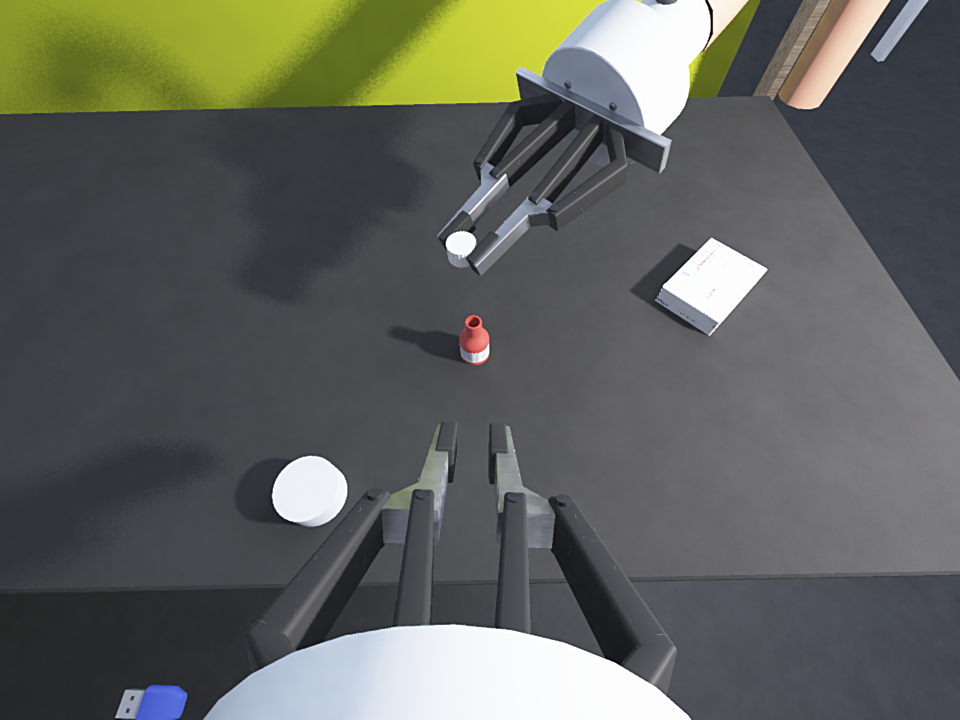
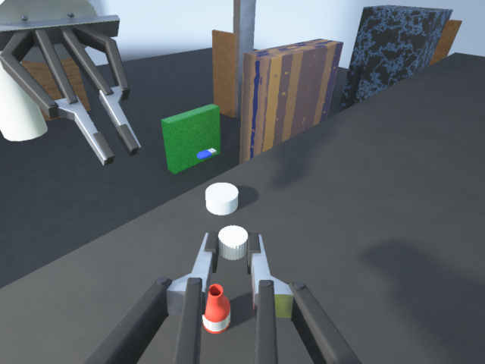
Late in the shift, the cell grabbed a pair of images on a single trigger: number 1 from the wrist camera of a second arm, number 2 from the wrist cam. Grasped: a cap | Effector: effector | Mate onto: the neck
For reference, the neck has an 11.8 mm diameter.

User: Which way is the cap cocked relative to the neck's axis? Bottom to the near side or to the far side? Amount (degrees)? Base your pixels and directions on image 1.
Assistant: Far side, 3°
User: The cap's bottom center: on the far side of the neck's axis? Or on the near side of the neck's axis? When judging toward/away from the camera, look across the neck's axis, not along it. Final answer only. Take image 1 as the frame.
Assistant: Far side
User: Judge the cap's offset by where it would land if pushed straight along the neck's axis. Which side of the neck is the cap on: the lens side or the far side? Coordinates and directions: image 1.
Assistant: the far side
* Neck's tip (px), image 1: [473, 321]
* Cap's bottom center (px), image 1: [462, 256]
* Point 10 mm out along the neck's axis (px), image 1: [472, 313]
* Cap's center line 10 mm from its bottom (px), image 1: [461, 245]
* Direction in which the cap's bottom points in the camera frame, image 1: [0.03, 0.46, 0.89]
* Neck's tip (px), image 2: [215, 290]
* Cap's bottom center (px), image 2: [233, 249]
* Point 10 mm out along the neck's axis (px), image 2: [215, 282]
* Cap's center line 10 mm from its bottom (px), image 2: [233, 237]
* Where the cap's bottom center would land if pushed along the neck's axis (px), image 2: [232, 296]
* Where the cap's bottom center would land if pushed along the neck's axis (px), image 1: [466, 307]
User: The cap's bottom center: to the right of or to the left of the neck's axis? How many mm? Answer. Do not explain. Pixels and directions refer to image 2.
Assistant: Right, 12.5 mm
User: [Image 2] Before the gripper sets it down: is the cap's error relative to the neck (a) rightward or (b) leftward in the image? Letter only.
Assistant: a
